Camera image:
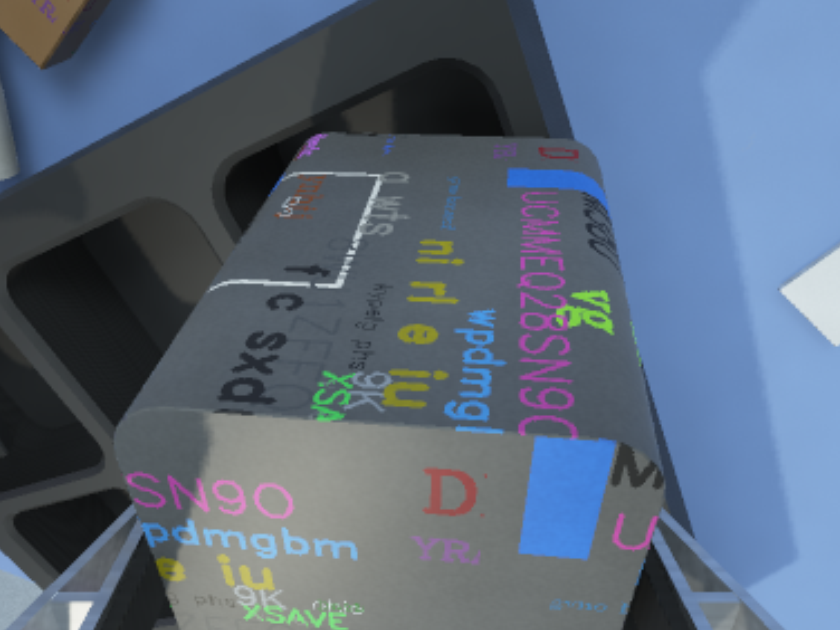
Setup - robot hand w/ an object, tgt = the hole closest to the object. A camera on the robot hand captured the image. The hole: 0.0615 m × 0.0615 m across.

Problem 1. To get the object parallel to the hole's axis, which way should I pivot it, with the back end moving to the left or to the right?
Left
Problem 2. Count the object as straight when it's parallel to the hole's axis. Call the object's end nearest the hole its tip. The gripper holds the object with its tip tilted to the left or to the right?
The tip is tilted to the left.
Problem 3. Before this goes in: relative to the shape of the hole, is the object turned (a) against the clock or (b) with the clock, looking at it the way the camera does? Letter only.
b
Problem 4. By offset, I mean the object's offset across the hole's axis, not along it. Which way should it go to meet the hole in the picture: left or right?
Left
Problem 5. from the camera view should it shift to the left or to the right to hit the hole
to the left
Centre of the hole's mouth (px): (393, 259)
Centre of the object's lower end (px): (441, 277)
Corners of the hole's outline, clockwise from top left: (204, 178), (473, 52), (574, 337), (337, 402)
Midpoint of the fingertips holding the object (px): (395, 516)
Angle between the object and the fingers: 12°
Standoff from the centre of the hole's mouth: 3.6 mm
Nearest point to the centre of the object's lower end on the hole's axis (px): (389, 266)
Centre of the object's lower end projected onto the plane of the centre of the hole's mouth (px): (444, 270)
